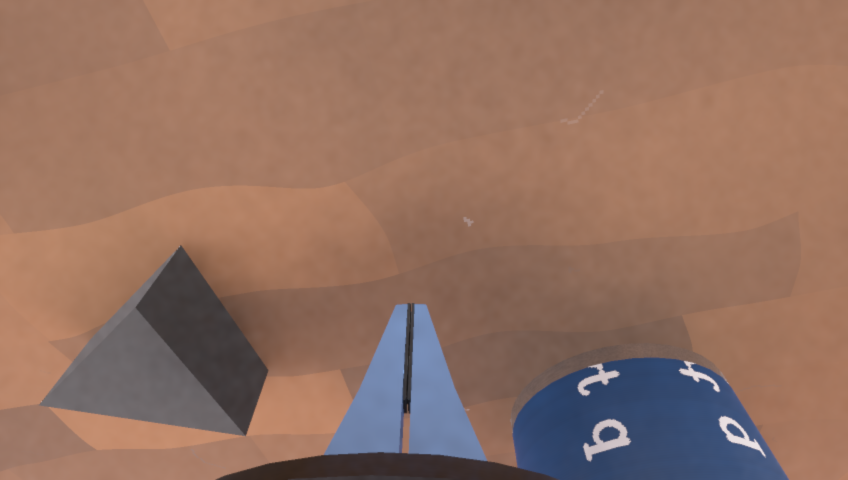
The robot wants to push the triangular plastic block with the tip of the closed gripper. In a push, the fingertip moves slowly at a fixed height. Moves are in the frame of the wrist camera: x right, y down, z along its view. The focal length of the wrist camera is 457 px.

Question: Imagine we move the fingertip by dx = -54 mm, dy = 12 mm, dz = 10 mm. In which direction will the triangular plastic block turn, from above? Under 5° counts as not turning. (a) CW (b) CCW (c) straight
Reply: c

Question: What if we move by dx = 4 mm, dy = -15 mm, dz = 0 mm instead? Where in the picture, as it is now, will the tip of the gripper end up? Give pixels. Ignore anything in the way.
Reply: (428, 241)

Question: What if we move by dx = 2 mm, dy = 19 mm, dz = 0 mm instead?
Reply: (419, 394)

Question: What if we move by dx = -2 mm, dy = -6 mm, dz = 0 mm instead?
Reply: (403, 283)

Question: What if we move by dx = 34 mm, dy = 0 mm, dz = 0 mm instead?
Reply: (562, 310)

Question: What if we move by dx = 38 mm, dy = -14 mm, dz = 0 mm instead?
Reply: (581, 249)
